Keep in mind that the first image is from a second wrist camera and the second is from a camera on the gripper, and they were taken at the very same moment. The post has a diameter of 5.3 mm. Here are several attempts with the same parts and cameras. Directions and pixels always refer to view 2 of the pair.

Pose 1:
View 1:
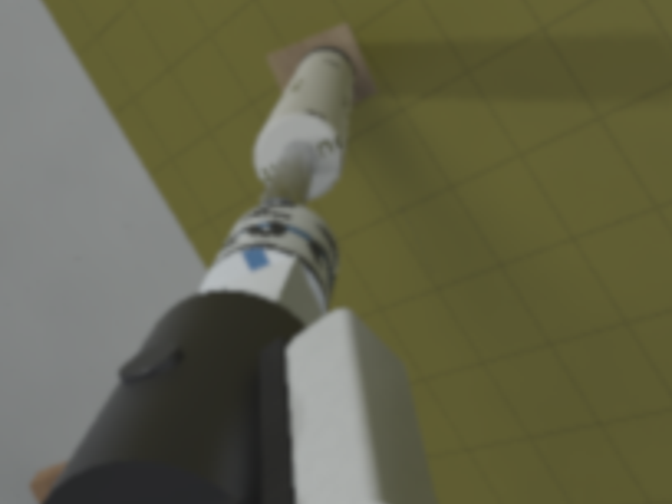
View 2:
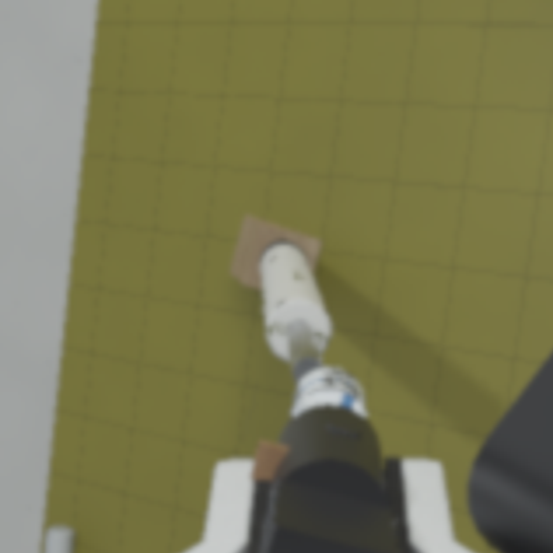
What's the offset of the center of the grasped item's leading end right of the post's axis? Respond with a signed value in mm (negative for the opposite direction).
2
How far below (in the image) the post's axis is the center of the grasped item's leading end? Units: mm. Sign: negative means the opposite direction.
0
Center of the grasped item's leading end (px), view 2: [329, 401]
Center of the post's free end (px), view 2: [308, 372]

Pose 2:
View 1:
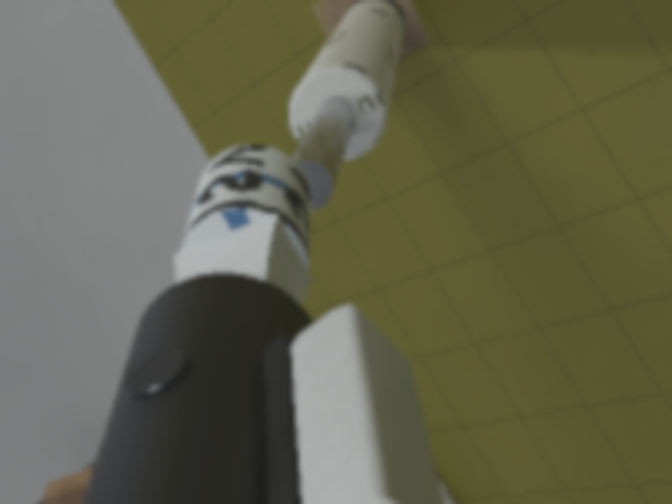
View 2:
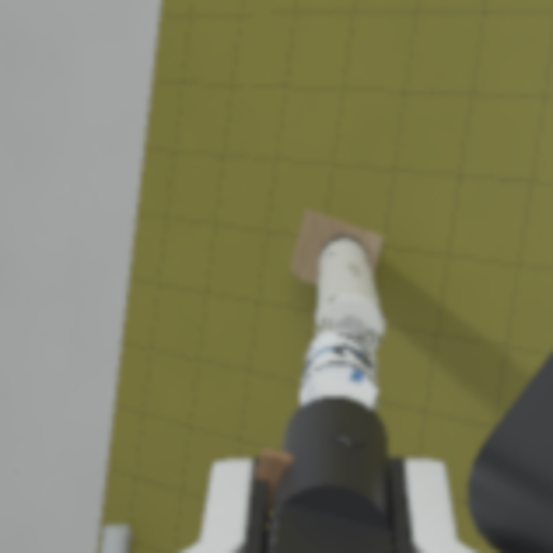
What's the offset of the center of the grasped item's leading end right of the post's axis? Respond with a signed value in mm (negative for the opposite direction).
-2
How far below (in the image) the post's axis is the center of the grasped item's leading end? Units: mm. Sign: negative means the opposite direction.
-4
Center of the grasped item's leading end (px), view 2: [341, 362]
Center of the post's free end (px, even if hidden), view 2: [354, 371]

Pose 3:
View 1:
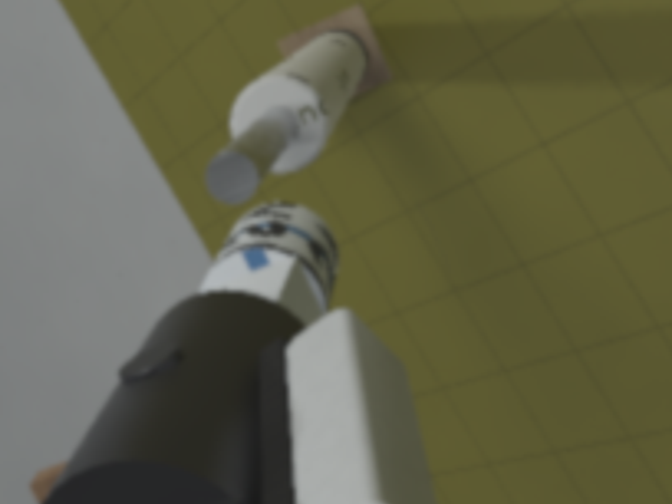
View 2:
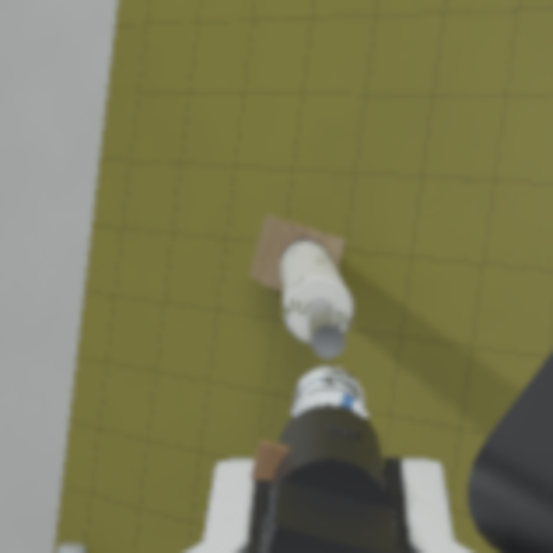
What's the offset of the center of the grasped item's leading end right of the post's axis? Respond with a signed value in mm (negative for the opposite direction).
0
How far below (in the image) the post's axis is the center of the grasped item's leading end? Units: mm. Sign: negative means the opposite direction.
9
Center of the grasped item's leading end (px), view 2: [329, 401]
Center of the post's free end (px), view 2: [328, 341]

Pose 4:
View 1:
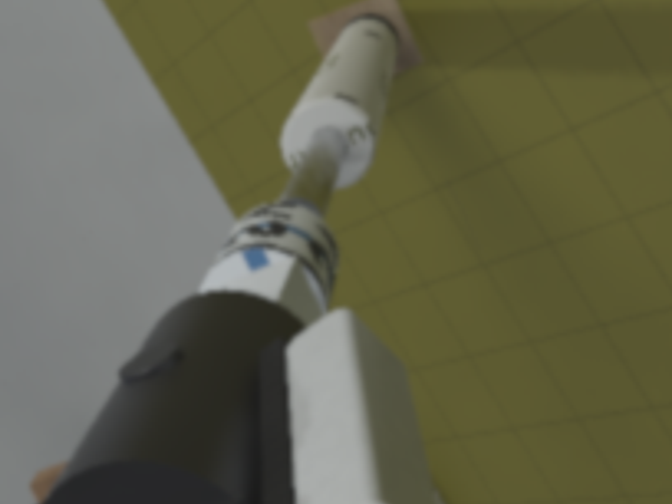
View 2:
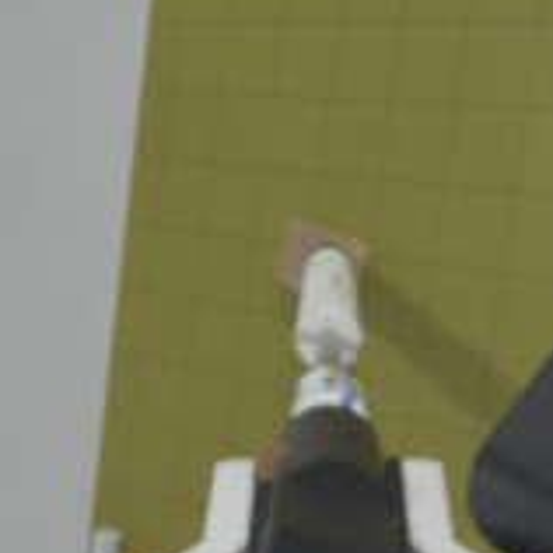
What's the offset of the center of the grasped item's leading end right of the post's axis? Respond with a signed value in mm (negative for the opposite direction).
0
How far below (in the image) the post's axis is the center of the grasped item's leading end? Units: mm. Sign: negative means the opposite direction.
0
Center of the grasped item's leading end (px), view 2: [329, 401]
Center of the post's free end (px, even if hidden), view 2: [329, 384]

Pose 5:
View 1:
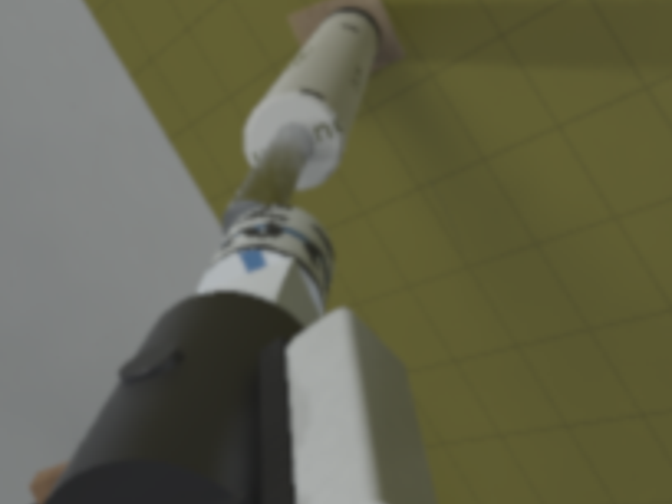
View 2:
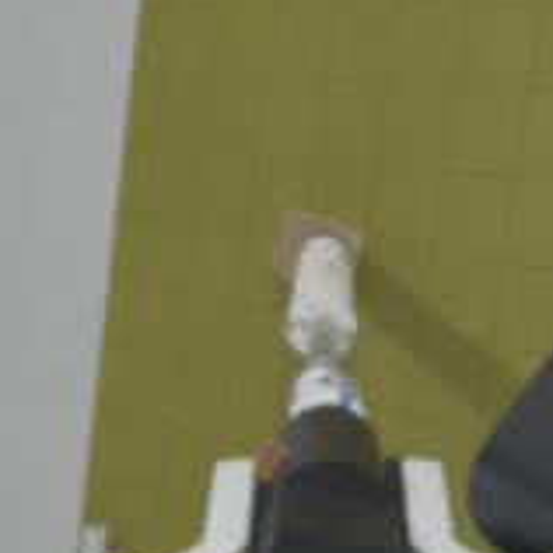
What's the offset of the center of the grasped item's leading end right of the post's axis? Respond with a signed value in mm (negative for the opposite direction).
1
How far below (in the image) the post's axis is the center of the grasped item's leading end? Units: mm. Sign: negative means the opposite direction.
4
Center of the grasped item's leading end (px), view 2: [326, 400]
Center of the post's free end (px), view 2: [320, 373]

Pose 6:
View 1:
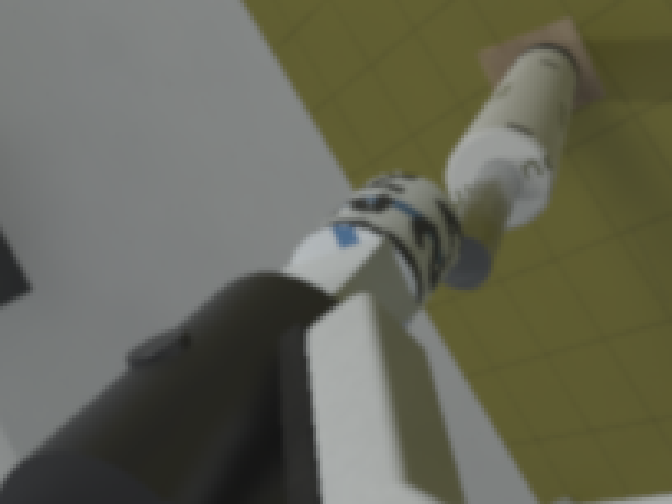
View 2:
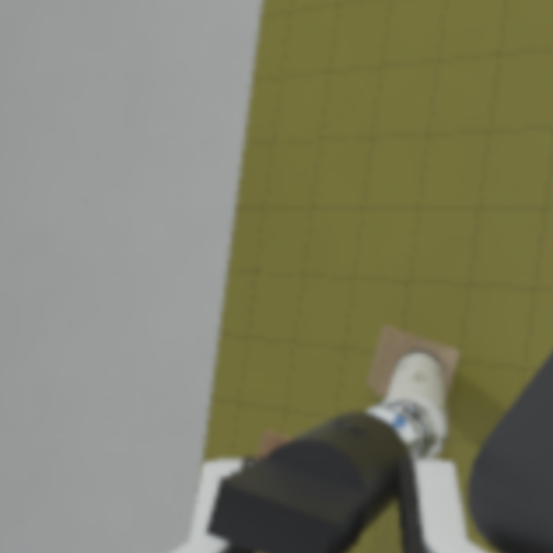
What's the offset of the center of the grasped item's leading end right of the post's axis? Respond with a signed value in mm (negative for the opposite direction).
-1
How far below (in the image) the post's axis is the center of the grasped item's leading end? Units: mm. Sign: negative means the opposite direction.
-6
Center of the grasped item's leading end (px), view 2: [401, 432]
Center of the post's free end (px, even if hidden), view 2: [408, 467]
